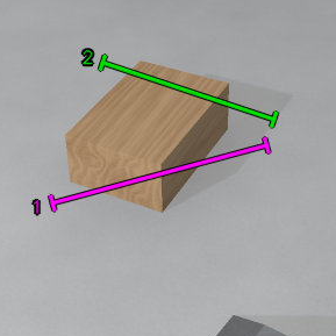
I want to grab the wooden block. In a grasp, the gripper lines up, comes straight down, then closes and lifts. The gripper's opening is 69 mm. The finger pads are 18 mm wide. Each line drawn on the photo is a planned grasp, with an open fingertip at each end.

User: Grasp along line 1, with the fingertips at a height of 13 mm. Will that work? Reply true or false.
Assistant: false
